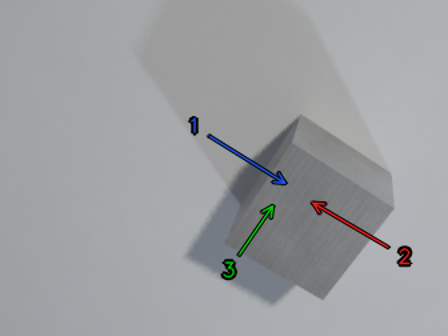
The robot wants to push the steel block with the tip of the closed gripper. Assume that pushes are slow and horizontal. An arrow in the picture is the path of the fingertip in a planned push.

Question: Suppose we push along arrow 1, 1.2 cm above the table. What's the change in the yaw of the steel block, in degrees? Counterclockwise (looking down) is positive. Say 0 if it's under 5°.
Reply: 0
